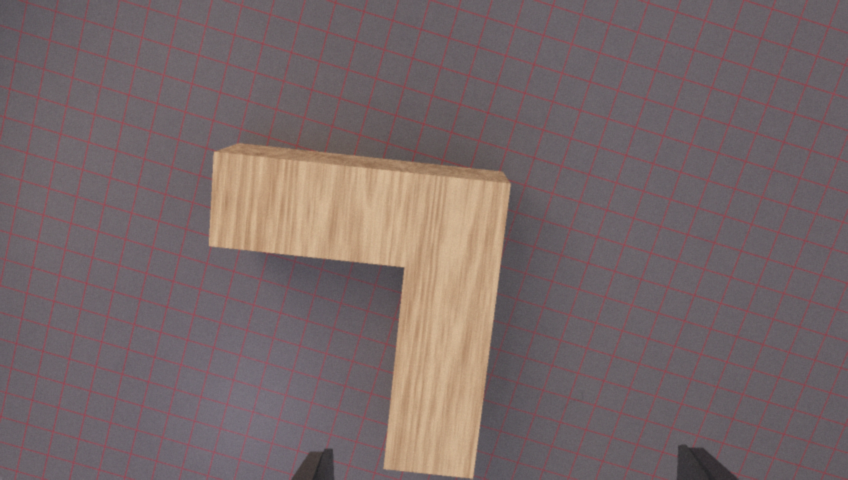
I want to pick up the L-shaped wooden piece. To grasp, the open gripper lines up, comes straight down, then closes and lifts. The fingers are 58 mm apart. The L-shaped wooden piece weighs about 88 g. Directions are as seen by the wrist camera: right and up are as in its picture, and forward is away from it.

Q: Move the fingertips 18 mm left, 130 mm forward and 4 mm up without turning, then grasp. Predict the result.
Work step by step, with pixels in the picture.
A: Open fingertips: (321, 346) and (497, 343)
Their height above the table: 21 mm
Way in: clear.
The fingers overlap it by 11 mm from their tips.
Width at the pads: 30 mm
Once gripped, the pads press on it about 10° from head-on.
Weight: about 88 g
Center of mass: (396, 273), 28 mm horizontally from the middle of where it's gripped
The pads can hold that.
Answer: It's held firmly, and lifts cleanly.
